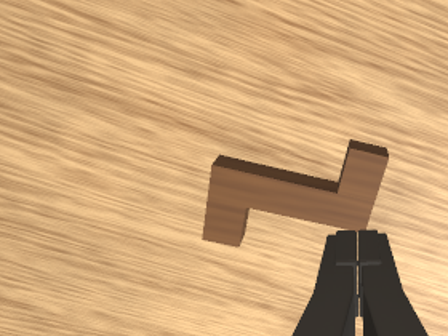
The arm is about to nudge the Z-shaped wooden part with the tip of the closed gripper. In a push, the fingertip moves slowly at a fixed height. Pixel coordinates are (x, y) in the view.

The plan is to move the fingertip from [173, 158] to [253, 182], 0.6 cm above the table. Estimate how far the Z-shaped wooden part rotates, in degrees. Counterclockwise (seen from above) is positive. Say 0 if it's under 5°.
0
